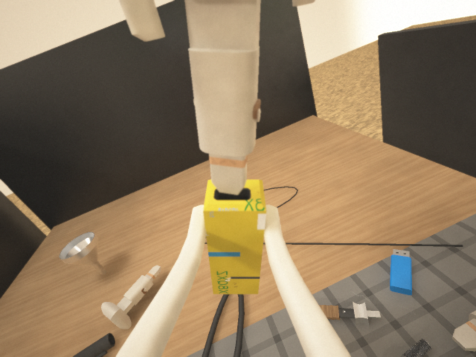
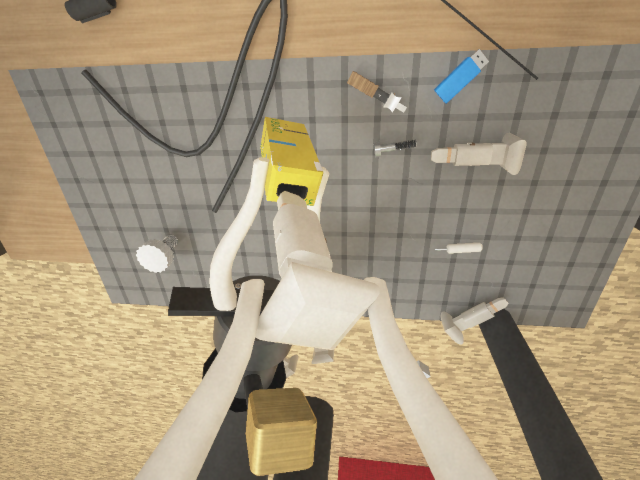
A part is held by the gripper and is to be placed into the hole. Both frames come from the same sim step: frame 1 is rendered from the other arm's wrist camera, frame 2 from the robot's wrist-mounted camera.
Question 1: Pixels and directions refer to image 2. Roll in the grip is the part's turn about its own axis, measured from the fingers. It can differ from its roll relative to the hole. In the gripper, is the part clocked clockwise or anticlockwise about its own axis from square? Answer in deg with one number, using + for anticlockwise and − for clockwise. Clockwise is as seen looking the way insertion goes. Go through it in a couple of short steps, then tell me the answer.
Across its tip, its midline runs from (282, 193) to (297, 199)
Square in the fingers, that would run from (281, 197) to (298, 195)
So it's rolled about 28° clockwise
Final answer: -28
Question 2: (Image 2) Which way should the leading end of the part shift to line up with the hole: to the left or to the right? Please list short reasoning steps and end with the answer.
Tip at (290, 196), hole at (292, 191)
Gap along the axis ≈ 2.8 mm
Pushed straight in, it lands at (289, 193)
Its miss has a component of 3.0 px to the left
Scale that way ≈ 1.97 px/mm
Offset = 3.0 / 1.97 = 1.5 mm
Final answer: Right
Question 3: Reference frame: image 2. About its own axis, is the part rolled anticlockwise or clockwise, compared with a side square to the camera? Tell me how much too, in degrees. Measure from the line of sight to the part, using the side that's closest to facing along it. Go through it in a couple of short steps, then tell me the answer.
Across its tip, its midline runs from (282, 193) to (297, 199)
Square to the camera, that would run from (282, 198) to (298, 194)
So it's rolled about 35° clockwise
Final answer: 35° clockwise
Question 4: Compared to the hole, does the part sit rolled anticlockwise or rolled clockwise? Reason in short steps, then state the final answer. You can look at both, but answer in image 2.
Across its tip, its midline runs from (282, 193) to (297, 199)
Matched to the hole, that would run from (282, 195) to (298, 197)
So it's rolled about 13° clockwise
Final answer: Clockwise
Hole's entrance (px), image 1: (232, 193)
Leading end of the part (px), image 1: (229, 190)
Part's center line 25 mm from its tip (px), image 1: (227, 135)
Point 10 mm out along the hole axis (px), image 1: (232, 175)
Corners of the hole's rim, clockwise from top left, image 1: (215, 188), (249, 188), (249, 199), (214, 199)
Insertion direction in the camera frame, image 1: [0.00, 0.80, 0.60]
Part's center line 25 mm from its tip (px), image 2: (296, 225)
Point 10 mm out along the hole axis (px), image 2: (294, 202)
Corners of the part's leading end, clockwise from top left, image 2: (284, 190), (299, 196), (296, 202), (281, 196)
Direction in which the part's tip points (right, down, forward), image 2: [-0.18, -0.62, 0.76]
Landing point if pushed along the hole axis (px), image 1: (229, 195)
